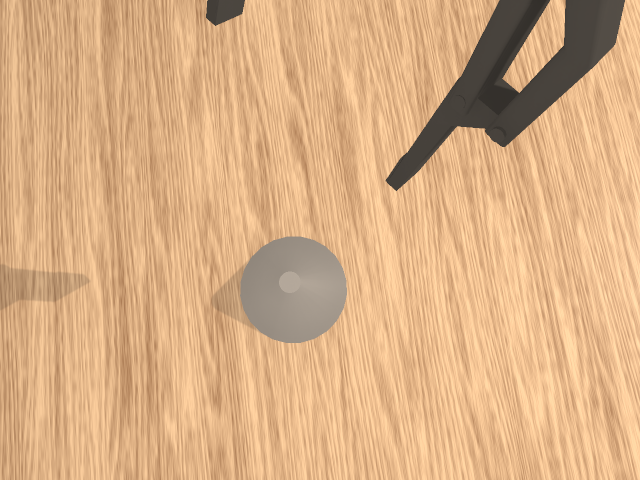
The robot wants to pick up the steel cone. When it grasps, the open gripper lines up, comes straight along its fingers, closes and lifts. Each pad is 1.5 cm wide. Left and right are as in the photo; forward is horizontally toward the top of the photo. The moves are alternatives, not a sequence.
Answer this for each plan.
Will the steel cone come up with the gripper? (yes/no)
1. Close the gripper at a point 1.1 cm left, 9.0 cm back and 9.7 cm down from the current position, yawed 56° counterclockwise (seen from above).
no
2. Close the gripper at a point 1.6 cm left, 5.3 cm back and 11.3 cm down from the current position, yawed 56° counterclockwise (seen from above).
no
